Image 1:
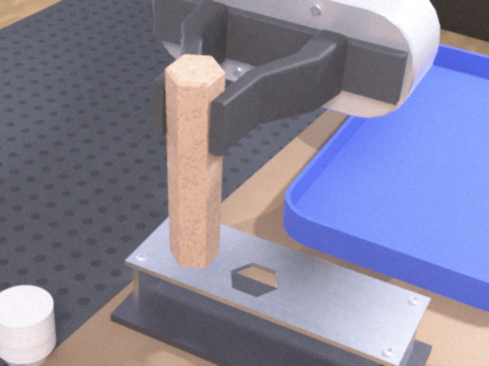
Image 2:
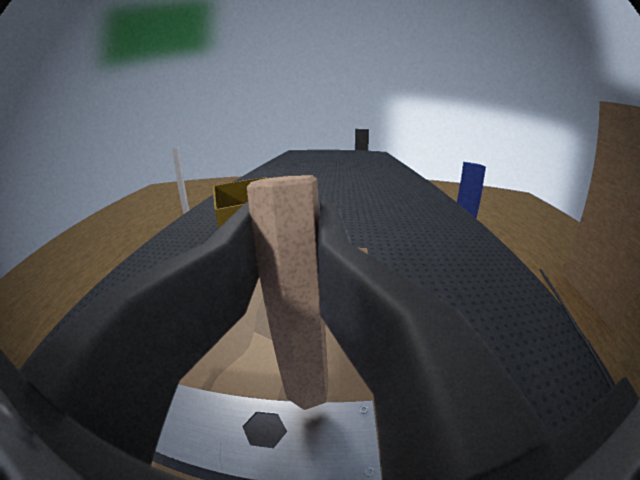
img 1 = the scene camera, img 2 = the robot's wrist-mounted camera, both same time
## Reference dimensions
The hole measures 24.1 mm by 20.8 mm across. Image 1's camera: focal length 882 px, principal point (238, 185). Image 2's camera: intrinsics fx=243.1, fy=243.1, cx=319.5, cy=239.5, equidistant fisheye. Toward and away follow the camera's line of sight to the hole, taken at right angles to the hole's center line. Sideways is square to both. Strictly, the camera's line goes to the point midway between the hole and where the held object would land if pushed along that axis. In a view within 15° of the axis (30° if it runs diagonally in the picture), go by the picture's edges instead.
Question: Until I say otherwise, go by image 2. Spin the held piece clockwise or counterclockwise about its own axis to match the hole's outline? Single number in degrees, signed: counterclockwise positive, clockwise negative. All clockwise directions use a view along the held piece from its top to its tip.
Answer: -24

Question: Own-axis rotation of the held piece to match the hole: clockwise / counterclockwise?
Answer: clockwise
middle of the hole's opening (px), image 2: (264, 429)
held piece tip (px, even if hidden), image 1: (194, 253)
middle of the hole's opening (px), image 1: (254, 279)
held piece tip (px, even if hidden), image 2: (308, 393)
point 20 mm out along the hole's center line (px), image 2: (255, 416)
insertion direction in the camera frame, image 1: [-0.06, 0.82, 0.57]
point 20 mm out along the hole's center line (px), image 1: (257, 244)

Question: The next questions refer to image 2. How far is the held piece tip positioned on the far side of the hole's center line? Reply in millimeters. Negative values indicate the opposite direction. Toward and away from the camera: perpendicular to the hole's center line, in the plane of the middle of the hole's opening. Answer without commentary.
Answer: 6.4

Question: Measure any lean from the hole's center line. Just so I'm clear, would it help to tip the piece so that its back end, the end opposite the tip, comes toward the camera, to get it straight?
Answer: Yes

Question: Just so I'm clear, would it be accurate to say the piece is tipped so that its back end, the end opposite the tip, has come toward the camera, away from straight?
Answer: No
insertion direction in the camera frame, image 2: [0.01, 0.89, 0.46]

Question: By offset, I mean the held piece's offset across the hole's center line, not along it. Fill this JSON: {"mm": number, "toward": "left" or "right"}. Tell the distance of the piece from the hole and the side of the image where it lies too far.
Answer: {"mm": 26.9, "toward": "right"}

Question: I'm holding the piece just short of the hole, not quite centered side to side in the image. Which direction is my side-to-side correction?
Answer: Leftward.
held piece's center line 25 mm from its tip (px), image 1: (194, 212)
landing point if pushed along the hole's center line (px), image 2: (309, 406)
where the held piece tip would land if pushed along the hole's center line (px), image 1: (193, 282)
